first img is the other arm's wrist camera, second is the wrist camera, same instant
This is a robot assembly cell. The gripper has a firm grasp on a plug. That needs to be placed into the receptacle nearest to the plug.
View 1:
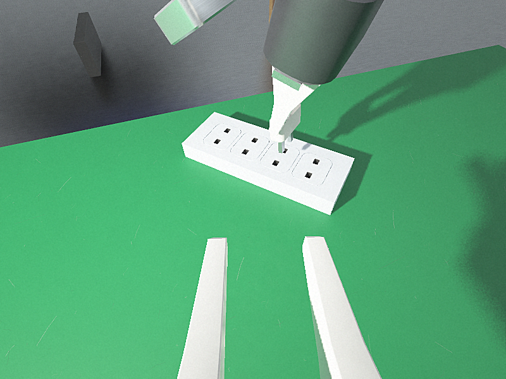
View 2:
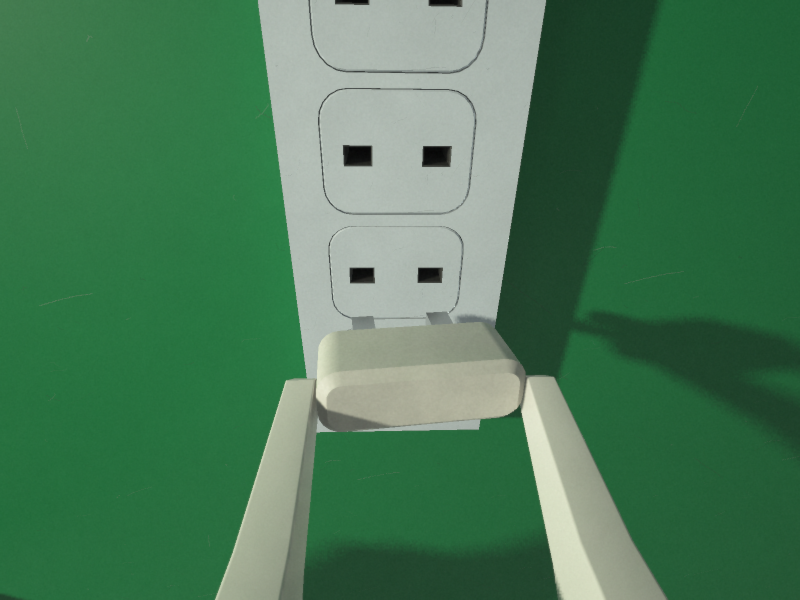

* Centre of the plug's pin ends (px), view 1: (286, 146)
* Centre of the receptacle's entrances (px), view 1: (280, 156)
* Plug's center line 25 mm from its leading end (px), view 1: (285, 124)
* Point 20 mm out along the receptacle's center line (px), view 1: (281, 142)
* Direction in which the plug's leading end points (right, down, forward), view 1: [0.09, 0.74, 0.67]
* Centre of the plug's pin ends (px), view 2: (399, 319)
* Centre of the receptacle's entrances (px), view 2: (396, 275)
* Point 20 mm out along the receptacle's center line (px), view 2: (398, 308)
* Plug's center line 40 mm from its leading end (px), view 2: (425, 401)
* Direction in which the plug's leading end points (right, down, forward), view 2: [-0.14, -0.40, 0.90]
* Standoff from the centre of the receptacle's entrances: 17.2 mm
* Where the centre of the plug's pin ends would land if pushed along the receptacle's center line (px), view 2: (397, 290)
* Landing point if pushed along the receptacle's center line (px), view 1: (284, 158)
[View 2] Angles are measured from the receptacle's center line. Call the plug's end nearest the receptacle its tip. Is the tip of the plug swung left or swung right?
It's swung left.
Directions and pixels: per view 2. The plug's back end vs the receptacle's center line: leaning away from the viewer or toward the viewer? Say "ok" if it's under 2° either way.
Toward
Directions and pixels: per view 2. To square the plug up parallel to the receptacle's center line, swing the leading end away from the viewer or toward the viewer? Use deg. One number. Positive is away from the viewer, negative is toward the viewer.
-8
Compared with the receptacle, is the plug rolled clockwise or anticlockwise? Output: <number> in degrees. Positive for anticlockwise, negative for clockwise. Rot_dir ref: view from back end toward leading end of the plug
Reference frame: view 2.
0
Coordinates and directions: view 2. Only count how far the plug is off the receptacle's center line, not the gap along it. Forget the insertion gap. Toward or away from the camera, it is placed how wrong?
Too far away from the camera
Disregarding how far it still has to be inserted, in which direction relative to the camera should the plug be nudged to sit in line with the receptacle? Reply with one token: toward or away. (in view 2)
toward
